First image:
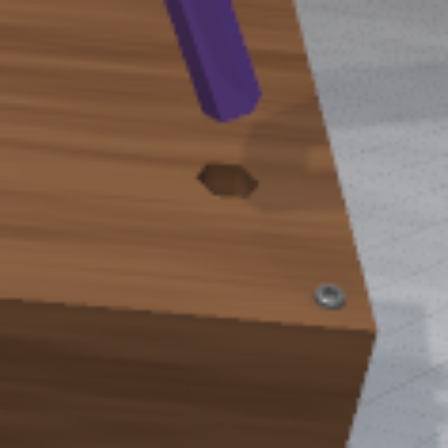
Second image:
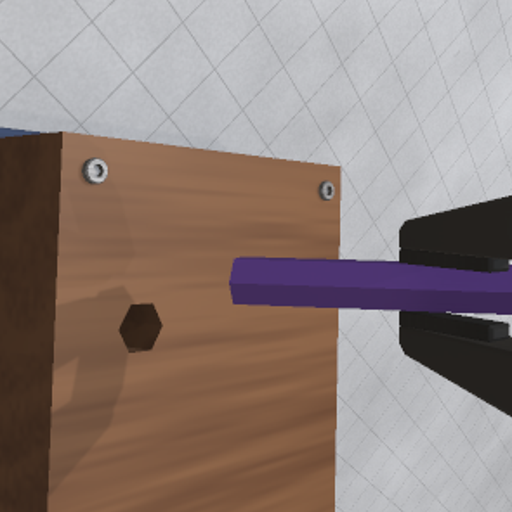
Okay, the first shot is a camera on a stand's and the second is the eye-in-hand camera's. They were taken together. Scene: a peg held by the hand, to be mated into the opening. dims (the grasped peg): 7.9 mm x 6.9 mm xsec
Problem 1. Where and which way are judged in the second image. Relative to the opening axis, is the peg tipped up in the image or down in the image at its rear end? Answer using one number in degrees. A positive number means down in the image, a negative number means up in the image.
-3

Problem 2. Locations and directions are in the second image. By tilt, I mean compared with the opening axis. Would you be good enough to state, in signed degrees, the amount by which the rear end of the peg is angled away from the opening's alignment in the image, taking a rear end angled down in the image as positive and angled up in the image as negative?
-3°

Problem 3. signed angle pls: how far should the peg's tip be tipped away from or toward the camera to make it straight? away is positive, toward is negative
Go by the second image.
+26°

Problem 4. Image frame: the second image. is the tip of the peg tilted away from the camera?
no

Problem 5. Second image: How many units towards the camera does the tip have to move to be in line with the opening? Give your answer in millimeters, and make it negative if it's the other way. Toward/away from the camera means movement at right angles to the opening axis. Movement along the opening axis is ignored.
3

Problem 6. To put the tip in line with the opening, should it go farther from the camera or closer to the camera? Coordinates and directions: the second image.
Closer

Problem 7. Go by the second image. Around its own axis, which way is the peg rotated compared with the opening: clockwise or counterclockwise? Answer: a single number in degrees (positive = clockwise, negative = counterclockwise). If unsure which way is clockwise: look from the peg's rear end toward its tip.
-4
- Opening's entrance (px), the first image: (227, 180)
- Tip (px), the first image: (232, 104)
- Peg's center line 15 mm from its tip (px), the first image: (200, 10)
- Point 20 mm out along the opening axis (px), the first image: (256, 55)
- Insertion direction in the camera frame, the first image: [-0.12, 0.83, 0.54]
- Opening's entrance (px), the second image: (141, 327)
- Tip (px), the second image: (237, 280)
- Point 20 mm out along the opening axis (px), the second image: (230, 338)
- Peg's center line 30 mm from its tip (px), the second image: (433, 286)
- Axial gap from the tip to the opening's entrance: 18 mm
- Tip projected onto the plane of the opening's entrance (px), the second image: (161, 275)
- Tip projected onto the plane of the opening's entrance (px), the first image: (207, 214)
